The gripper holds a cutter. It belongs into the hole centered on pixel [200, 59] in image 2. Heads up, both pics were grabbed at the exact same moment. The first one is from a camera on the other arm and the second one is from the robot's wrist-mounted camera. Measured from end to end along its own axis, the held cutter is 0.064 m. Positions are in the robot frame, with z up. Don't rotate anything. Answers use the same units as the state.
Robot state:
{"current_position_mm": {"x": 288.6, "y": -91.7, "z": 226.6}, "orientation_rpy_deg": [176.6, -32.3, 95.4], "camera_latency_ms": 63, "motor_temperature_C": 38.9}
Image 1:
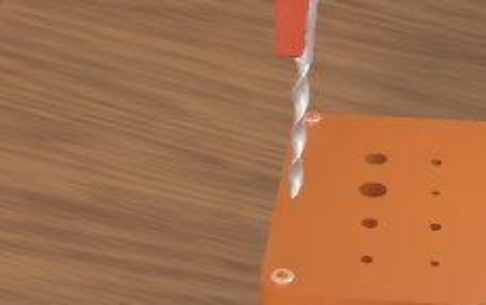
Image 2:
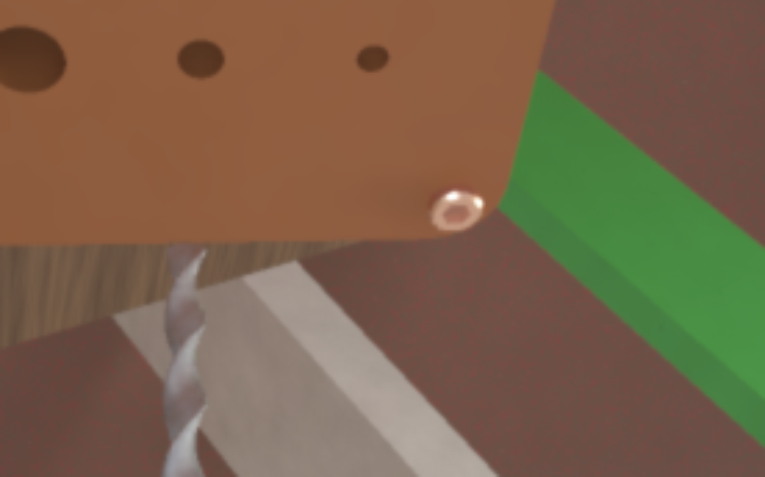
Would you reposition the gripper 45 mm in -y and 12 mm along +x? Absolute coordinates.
{"x": 300.6, "y": -136.7, "z": 226.6}

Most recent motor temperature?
38.9 C
